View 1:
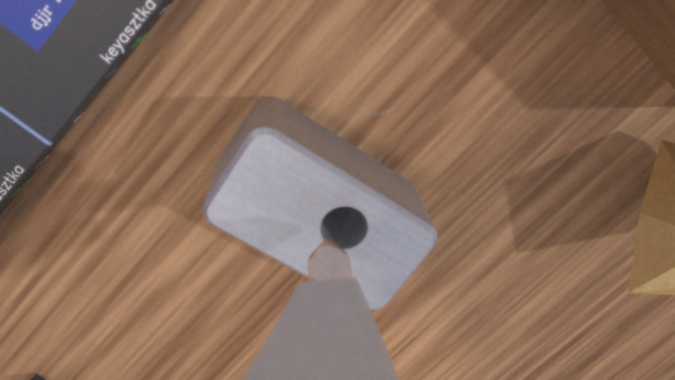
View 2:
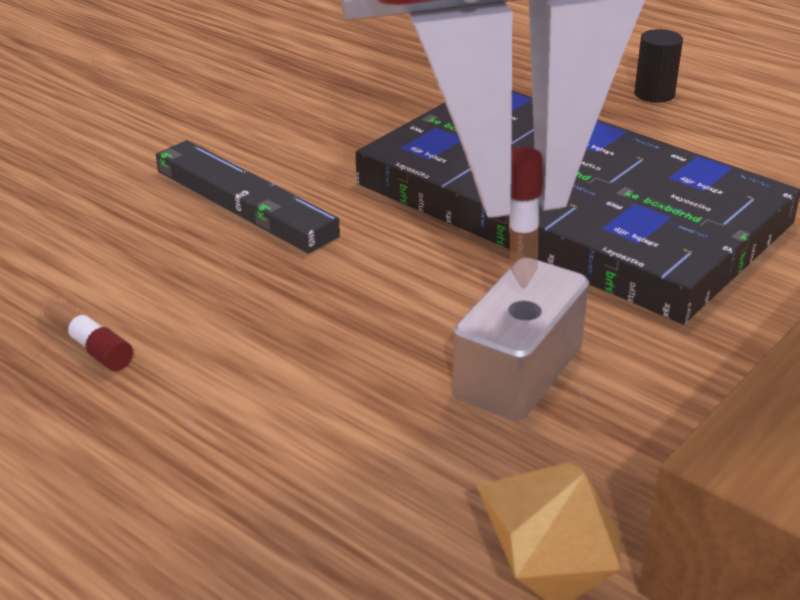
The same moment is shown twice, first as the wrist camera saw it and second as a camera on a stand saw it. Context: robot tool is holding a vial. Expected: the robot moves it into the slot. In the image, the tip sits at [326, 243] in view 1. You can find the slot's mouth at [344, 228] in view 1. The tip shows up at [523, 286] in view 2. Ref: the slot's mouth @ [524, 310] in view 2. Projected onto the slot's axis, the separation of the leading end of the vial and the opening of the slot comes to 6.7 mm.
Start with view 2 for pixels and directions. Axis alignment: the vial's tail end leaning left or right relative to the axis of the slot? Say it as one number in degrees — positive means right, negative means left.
-3

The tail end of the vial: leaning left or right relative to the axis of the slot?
left

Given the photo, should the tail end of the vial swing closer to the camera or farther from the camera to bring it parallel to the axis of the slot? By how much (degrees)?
1 deg farther

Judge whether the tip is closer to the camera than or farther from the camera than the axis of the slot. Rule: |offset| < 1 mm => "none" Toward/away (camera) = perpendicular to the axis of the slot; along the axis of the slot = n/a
farther

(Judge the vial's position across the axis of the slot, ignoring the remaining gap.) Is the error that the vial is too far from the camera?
Yes
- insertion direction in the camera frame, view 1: [-0.07, -0.39, 0.92]
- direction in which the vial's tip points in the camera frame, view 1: [-0.07, -0.44, 0.89]
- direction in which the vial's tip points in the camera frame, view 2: [0.06, 0.81, 0.59]
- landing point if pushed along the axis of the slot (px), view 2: [522, 302]
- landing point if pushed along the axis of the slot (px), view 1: [325, 229]

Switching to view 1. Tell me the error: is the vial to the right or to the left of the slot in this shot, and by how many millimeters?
To the left, 4.5 millimeters

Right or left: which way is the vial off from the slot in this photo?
It's off to the left.

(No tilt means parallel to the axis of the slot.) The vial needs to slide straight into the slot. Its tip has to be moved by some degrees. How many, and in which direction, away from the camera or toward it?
3 degrees, away from the camera.

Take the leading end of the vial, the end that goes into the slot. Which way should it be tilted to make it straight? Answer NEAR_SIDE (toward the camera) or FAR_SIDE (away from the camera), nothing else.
FAR_SIDE
